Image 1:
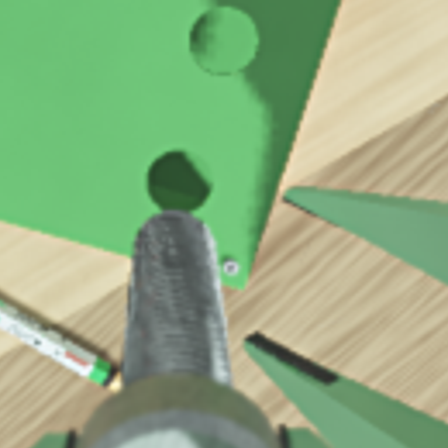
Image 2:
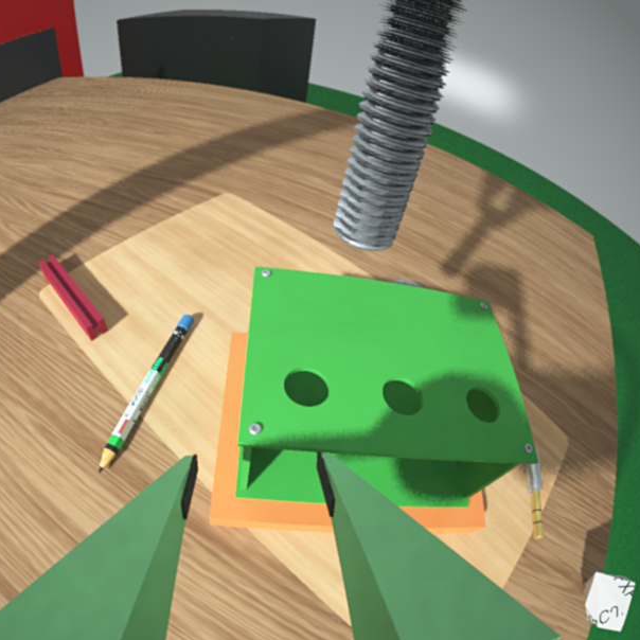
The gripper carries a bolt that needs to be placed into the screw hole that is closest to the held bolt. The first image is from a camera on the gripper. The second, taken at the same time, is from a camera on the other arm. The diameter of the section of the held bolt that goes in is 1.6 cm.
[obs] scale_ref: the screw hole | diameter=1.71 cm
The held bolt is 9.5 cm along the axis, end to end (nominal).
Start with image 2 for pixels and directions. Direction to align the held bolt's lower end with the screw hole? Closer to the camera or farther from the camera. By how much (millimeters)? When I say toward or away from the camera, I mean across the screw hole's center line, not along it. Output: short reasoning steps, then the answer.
Image 2: tip at (363,233), screw hole at (307,386)
Image 1: tip at (173,247), screw hole at (179,182)
Let g be the gap along the axis, d the offset away from image 2's camera, and s the offset to the right in image 2
s ≈ 3.0 mm
In image 2 it looks 40.5 mm out along the axis: 0.57 g + 0.82 d - 0.01 s = 40.5
In image 1 it looks 12.4 mm out along the axis: 0.26 g - 0.55 d - 0.79 s = 12.4
Solving: g = 65.3 mm, d = 4.0 mm
Answer: 4.0 mm closer

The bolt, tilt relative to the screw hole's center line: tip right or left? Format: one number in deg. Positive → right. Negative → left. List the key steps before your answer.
Tip at (363,233)
50 mm back along its center line: (416,36)
If it were straight, that would be at (414,35)
The difference has a component of 2.1 px right
At about 5.46 px/mm, that's 2.1 / 5.46 = 0.4 mm
Its tail end leans asin(0.4 / 50) = 0° that way
Answer: 0
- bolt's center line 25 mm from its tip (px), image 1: (174,292)
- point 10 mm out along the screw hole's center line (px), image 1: (179,193)
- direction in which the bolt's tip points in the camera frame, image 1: [0.02, -0.36, 0.93]
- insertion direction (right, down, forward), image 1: [0.02, -0.37, 0.93]
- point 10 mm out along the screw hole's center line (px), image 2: (311,370)
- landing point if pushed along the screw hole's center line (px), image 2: (317,380)
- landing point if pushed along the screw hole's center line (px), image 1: (171,164)
